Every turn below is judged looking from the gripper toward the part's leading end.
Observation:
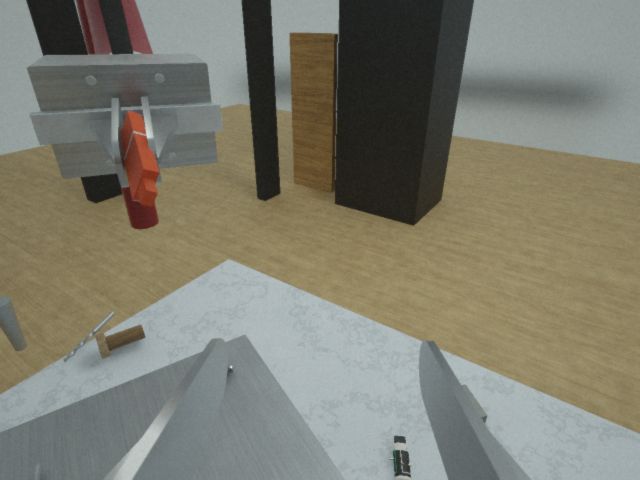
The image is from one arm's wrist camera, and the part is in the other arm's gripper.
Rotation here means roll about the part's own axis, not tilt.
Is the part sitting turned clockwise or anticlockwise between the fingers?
Anticlockwise
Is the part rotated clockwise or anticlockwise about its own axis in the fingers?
Anticlockwise
